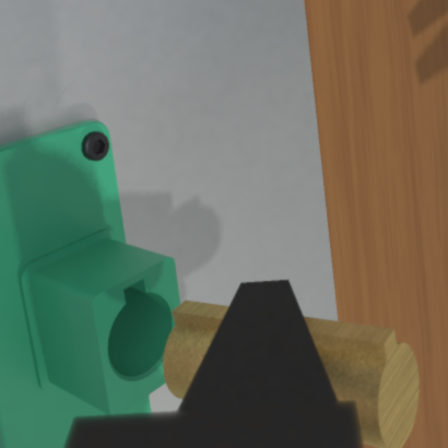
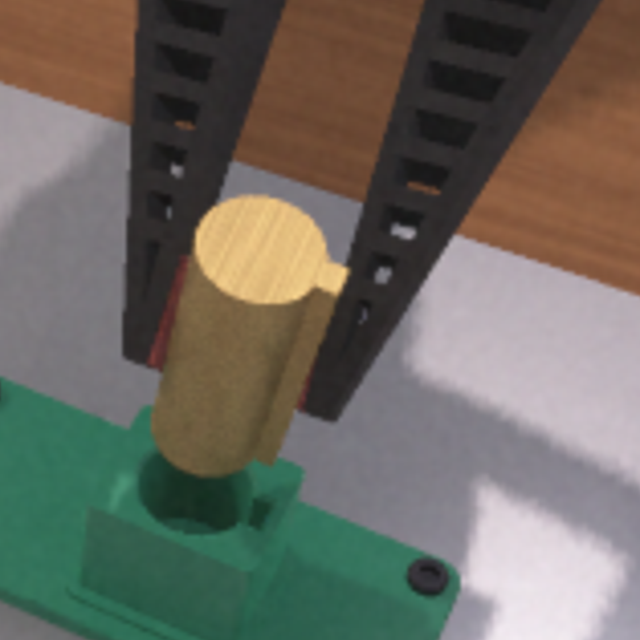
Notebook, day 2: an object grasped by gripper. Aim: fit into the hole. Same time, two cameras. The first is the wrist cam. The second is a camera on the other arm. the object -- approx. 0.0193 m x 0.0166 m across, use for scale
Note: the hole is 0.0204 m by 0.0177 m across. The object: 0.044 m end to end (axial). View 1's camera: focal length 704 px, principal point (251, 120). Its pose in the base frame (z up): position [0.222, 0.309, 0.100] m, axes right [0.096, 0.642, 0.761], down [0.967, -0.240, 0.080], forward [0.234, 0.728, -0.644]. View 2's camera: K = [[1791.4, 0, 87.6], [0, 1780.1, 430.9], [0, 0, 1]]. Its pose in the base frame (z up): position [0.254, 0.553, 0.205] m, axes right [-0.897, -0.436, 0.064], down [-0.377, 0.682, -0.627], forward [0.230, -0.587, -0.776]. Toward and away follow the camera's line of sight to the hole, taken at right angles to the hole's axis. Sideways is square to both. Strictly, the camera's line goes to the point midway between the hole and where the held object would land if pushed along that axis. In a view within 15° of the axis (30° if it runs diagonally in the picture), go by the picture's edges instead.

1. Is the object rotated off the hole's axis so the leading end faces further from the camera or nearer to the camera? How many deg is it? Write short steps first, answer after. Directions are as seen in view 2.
Leading end at (207, 426)
30 mm back along its center line: (242, 311)
If it were straight, that would be at (233, 284)
The difference has a component of 23.2 px nearer to the camera
At about 5.47 px/mm, that's 23.2 / 5.47 = 4.2 mm
Its back end leans asin(4.2 / 30) = 8° that way, so its leading end points further from the camera
Answer: further, 8 deg
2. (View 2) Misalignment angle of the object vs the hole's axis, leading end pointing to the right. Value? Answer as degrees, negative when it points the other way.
-3
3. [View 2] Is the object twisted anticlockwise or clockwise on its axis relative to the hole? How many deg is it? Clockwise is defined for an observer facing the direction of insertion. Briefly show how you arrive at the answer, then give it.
Across its leading end, its midline runs from (146, 401) to (269, 452)
Matched to the hole, that would run from (148, 398) to (267, 455)
So it's rolled about 3° anticlockwise
Answer: anticlockwise, 3 deg
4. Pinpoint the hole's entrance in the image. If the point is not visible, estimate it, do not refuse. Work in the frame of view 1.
(143, 335)
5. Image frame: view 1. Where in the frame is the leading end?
(191, 355)
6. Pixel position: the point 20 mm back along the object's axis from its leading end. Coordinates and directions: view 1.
(276, 371)
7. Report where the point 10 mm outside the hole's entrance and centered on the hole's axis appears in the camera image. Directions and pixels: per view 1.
(176, 348)
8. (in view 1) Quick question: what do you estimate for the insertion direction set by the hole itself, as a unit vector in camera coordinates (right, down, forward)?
[-0.76, -0.08, 0.64]
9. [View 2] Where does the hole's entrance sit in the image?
(196, 485)
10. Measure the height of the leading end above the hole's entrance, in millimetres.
14.2 mm
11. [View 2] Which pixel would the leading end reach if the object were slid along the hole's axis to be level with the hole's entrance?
(196, 485)
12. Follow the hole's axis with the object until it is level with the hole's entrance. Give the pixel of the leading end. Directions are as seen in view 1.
(143, 335)
